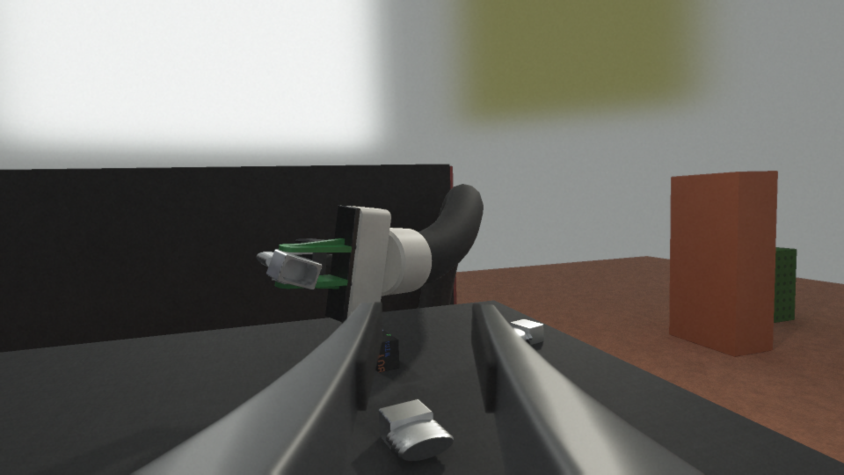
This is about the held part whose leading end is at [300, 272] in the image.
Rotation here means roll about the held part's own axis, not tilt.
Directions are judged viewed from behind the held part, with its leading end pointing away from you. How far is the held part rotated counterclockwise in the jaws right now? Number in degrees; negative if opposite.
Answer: 14
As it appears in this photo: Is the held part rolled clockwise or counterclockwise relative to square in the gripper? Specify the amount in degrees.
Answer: 14° clockwise
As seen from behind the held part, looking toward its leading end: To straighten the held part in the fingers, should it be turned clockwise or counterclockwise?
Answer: clockwise
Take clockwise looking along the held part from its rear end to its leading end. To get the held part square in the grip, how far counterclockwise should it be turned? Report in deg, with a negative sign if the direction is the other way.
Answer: -14
